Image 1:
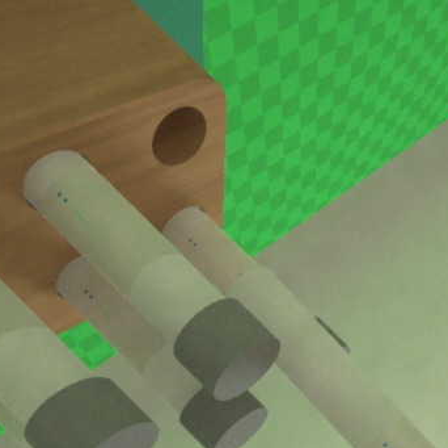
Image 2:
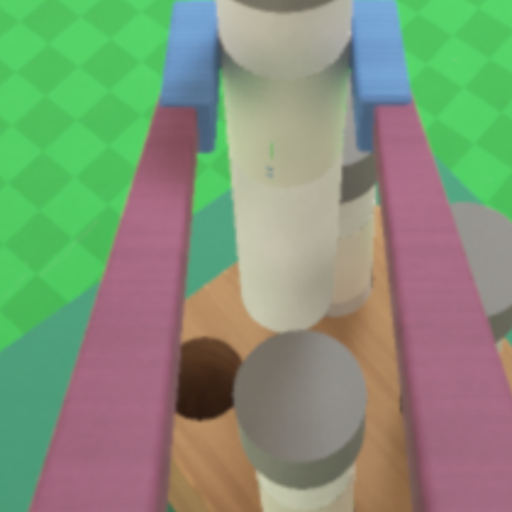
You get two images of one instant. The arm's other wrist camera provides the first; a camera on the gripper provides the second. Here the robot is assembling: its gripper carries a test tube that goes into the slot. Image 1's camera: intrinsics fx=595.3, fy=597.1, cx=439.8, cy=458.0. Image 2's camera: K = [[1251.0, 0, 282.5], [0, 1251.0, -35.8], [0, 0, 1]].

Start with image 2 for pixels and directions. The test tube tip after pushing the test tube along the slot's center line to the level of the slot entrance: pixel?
(293, 368)
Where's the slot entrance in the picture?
(202, 378)
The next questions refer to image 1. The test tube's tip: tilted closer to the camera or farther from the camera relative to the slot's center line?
Farther
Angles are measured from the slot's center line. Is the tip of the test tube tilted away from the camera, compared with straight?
Yes
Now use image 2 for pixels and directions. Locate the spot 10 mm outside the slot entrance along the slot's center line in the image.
(198, 359)
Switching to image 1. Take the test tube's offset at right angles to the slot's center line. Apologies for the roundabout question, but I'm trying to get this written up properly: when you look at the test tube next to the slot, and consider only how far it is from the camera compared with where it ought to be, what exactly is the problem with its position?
It's too far from the camera
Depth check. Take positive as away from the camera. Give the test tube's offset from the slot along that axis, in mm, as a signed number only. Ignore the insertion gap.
+8
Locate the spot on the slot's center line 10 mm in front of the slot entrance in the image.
(205, 162)
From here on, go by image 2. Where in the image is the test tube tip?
(287, 289)
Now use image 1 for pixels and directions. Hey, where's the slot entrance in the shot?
(180, 137)
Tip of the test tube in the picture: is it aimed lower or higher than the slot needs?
higher
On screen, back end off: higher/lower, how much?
Lower, 2°
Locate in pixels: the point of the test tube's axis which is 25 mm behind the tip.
(304, 350)
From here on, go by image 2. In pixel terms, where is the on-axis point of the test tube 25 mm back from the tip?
(286, 231)
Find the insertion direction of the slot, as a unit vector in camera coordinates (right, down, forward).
[0.04, 0.63, 0.78]
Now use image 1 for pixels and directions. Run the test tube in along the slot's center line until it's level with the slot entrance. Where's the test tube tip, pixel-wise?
(152, 196)
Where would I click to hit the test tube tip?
(245, 287)
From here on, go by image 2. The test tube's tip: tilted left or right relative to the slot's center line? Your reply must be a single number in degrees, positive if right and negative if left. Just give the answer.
-1
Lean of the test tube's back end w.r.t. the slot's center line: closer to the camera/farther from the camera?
Closer
